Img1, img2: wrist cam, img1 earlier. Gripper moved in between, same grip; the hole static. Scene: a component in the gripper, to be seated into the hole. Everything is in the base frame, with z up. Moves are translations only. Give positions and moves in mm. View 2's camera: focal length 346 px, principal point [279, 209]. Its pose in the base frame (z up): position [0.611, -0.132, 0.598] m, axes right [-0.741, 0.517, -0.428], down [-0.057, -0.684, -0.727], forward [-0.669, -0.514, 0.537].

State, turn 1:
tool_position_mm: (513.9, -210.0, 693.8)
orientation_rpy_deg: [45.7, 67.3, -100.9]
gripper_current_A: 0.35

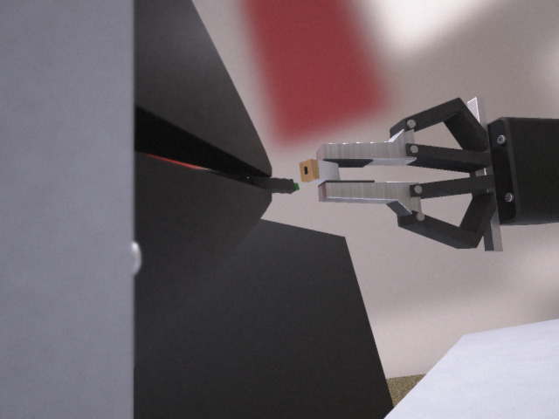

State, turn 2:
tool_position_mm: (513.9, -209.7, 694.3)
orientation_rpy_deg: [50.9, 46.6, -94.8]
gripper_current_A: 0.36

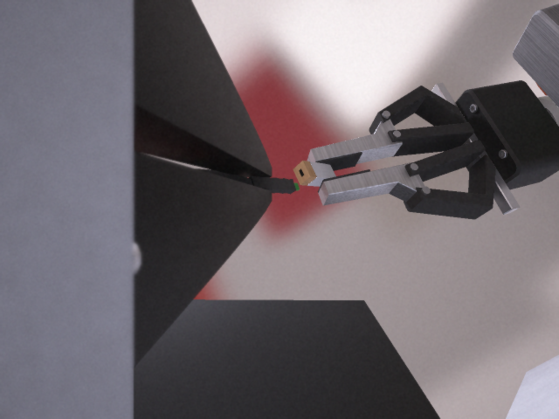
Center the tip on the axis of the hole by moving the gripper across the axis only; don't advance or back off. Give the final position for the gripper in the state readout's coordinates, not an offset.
(514.6, -207.4, 703.1)
